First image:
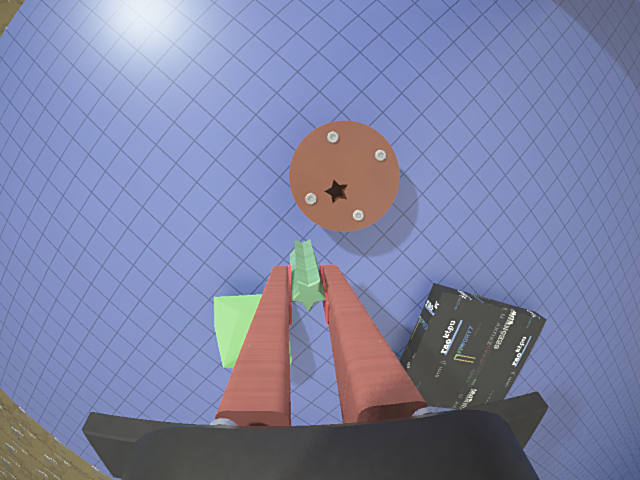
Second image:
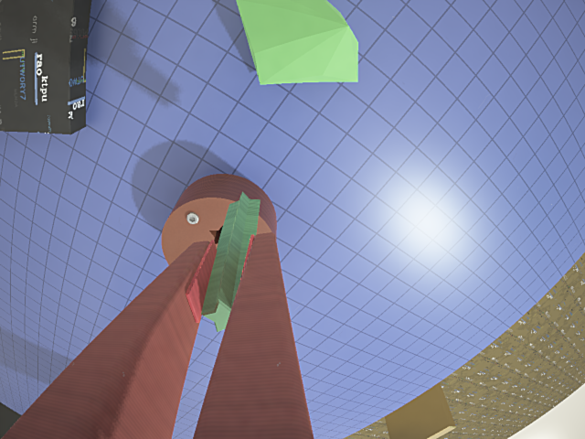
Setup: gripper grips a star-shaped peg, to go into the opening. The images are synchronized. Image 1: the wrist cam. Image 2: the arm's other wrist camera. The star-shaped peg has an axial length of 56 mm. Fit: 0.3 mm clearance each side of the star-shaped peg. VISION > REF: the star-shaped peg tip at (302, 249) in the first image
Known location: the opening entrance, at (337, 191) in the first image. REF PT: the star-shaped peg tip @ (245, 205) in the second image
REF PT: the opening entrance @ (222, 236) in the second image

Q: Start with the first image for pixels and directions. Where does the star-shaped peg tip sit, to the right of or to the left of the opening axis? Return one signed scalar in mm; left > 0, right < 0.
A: 18.7
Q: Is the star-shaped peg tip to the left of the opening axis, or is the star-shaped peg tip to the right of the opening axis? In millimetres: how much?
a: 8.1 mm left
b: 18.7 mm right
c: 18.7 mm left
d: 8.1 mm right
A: c
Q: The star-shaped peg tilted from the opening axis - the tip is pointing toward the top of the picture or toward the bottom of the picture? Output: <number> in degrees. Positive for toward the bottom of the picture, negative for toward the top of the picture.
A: 0
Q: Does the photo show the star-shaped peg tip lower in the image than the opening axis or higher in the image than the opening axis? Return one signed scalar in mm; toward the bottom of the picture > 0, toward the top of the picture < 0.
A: 24.7
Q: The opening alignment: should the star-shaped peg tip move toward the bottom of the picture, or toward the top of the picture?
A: up
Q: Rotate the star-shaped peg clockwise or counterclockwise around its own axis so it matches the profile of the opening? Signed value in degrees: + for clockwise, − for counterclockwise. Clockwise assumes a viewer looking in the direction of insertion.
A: 20
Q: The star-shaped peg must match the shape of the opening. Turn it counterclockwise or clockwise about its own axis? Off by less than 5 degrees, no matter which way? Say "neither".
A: clockwise
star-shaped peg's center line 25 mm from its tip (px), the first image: (304, 265)
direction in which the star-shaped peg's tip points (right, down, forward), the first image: [-0.08, -0.23, 0.97]
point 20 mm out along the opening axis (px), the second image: (215, 262)
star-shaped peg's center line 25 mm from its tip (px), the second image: (238, 243)
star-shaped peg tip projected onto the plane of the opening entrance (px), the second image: (250, 183)
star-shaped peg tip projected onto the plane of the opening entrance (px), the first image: (301, 239)
